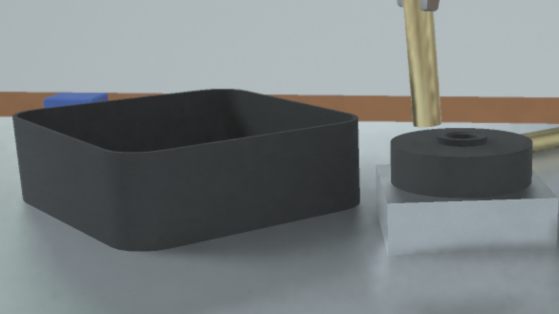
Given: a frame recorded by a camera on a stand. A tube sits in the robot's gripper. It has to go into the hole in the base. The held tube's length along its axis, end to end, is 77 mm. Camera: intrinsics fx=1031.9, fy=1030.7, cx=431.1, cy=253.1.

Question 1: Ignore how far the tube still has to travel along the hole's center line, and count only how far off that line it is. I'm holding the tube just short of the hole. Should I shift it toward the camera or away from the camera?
I should shift it away from the camera.

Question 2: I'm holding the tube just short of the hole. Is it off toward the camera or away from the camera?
It's off toward the camera.

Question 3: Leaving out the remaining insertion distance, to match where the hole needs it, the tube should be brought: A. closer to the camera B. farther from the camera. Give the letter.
B

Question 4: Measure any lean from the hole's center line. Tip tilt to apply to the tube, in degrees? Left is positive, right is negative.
+4°

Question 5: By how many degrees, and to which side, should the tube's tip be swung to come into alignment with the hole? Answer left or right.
4 degrees, left

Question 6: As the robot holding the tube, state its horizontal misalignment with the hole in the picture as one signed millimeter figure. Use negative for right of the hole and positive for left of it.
+19.9 mm

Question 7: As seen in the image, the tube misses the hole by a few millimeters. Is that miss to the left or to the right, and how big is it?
To the left, 19.9 mm
